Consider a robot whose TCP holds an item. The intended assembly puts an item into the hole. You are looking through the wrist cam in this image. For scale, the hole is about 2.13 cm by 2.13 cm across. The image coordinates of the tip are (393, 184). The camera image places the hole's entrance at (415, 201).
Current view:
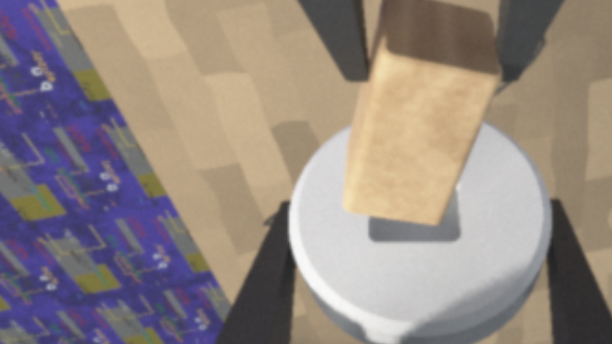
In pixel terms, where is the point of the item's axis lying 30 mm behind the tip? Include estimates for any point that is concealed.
(428, 73)
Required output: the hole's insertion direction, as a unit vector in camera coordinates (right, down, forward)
[-0.03, 0.48, 0.87]
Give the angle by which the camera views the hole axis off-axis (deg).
29°
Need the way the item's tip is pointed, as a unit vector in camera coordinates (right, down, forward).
[-0.29, 0.66, 0.70]
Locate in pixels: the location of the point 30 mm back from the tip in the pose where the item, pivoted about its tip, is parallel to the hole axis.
(383, 97)
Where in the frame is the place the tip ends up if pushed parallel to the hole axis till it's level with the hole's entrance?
(396, 215)
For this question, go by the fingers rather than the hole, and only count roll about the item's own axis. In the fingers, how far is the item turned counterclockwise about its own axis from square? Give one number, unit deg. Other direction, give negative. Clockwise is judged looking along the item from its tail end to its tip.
2
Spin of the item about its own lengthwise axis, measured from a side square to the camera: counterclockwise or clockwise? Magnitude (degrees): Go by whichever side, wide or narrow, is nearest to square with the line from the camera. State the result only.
Counterclockwise, 12°
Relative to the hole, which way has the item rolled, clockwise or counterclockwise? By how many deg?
0°
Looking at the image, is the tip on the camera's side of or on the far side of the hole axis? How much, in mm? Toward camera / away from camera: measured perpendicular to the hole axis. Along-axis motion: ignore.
Camera's side, 3.3 mm
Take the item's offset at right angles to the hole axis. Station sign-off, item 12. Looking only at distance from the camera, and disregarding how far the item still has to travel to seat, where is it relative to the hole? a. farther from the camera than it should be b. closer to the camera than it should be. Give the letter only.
b
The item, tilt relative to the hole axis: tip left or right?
Left
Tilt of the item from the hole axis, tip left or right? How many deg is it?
Left, 16°
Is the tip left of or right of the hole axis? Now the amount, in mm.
Left, 4.6 mm
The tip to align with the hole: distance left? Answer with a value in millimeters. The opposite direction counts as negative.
-4.6
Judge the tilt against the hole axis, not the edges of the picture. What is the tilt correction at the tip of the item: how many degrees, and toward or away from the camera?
12° away from the camera
